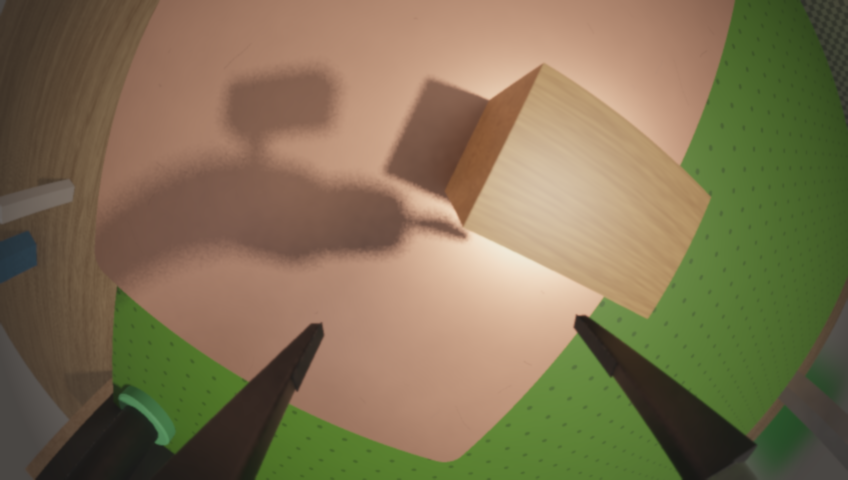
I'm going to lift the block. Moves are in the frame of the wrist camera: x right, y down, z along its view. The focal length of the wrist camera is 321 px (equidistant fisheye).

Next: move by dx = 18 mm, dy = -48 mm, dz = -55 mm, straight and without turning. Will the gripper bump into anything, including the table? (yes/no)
no

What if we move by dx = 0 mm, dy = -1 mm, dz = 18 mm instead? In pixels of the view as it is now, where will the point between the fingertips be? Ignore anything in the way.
(449, 316)

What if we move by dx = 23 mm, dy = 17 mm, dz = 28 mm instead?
(495, 344)

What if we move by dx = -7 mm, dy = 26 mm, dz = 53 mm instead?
(430, 348)
